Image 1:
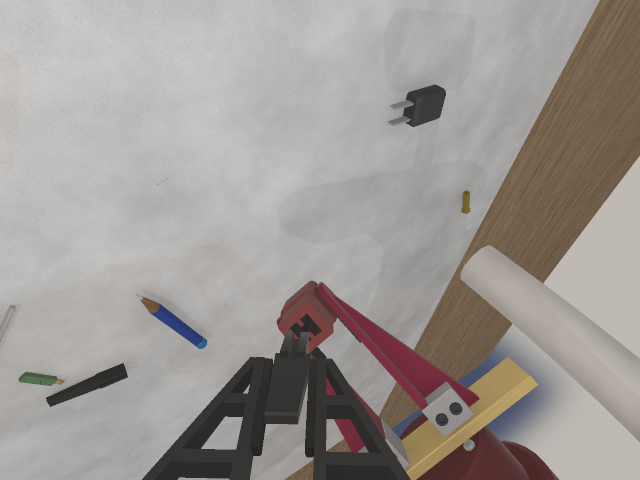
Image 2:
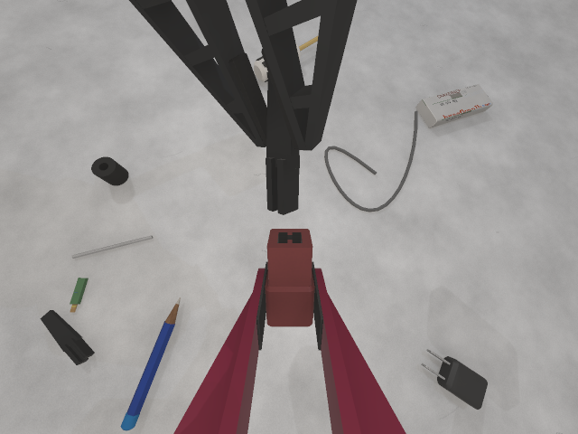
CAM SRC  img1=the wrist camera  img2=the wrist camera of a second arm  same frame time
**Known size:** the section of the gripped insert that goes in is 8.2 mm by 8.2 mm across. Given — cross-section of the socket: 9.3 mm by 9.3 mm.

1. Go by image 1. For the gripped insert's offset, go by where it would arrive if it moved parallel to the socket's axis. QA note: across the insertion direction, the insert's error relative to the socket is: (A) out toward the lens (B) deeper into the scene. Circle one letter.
B
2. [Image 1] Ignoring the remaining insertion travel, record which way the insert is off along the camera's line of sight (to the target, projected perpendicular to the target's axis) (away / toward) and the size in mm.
Away, 2 mm
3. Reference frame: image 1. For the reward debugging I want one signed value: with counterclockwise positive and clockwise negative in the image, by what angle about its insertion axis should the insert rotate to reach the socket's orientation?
41.6°
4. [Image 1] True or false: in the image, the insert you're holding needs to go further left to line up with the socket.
False
